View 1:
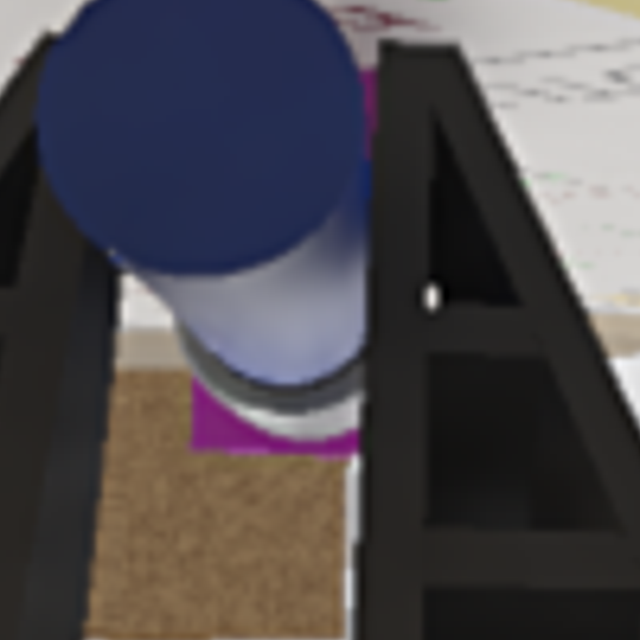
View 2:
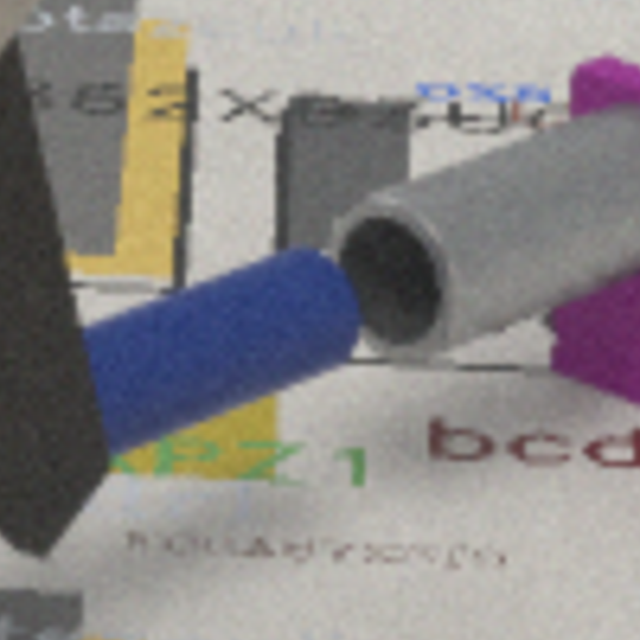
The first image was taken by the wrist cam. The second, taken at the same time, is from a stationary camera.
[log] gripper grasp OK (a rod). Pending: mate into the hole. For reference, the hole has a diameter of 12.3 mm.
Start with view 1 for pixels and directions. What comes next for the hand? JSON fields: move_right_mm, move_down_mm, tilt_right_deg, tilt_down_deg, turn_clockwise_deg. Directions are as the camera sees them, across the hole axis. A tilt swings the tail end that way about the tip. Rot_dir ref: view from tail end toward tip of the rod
{"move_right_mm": -0.2, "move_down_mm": -0.1, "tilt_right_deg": 0, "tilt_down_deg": 0, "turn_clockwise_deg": 0}
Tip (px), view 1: (285, 290)
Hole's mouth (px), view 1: (289, 302)
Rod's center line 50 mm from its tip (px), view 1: (235, 186)
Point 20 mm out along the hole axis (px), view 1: (275, 273)
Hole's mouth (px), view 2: (389, 281)
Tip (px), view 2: (312, 308)
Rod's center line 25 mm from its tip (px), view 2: (120, 383)
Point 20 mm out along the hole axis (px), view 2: (241, 338)
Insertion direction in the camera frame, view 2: [0.62, -0.29, 0.73]
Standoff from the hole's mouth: 10.4 mm
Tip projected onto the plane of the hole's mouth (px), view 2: (388, 279)
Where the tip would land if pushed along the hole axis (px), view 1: (292, 304)
